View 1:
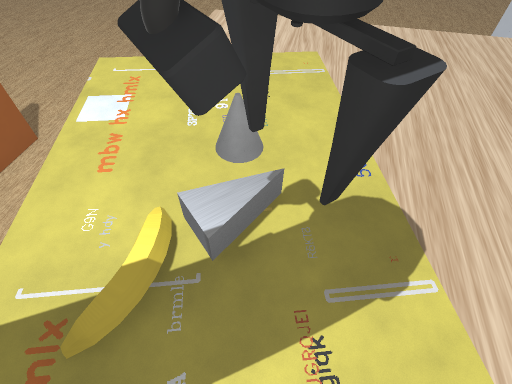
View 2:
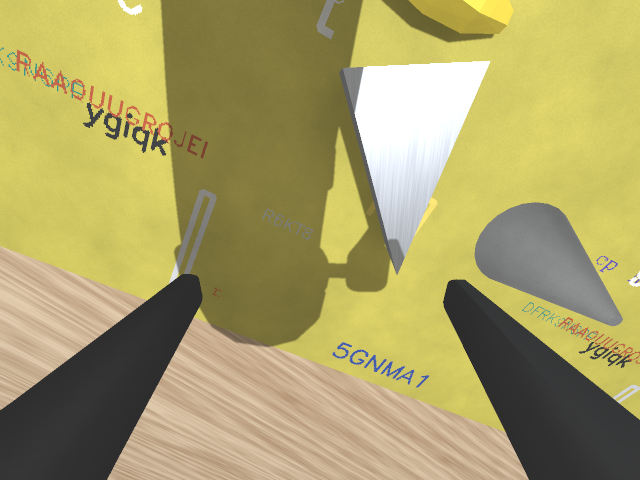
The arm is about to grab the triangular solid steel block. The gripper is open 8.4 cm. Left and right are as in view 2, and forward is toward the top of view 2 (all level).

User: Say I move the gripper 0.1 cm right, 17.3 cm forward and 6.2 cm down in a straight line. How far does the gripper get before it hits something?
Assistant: All the way
